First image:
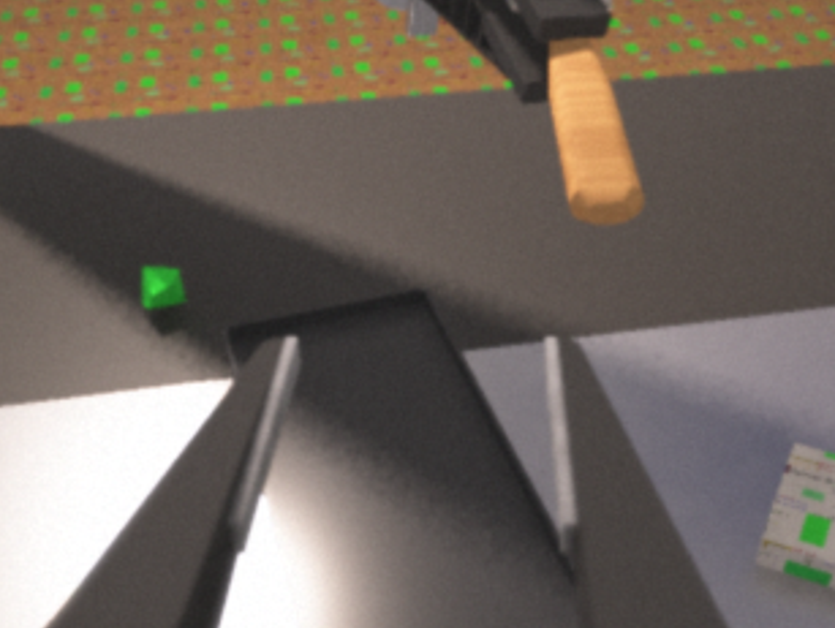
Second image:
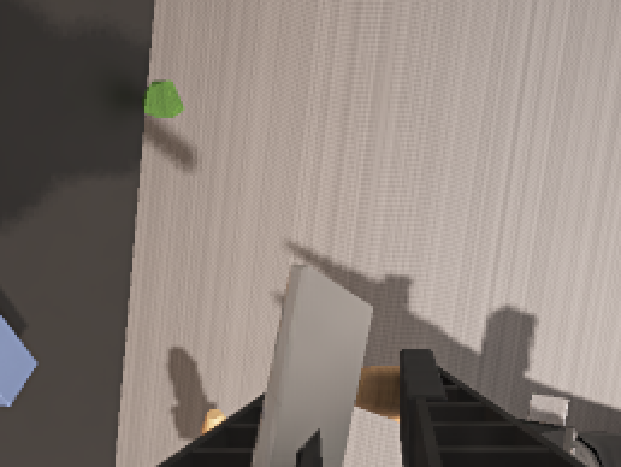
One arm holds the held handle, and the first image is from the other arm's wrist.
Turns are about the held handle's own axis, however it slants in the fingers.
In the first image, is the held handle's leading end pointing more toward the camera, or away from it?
toward
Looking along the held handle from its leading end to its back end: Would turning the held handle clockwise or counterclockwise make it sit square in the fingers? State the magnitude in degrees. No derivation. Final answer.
11° clockwise
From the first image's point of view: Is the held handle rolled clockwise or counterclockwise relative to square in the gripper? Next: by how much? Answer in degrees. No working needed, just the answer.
11° counterclockwise
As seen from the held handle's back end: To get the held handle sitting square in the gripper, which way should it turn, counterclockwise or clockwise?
counterclockwise
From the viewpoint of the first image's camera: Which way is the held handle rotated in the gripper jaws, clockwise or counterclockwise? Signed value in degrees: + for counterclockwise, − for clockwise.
11
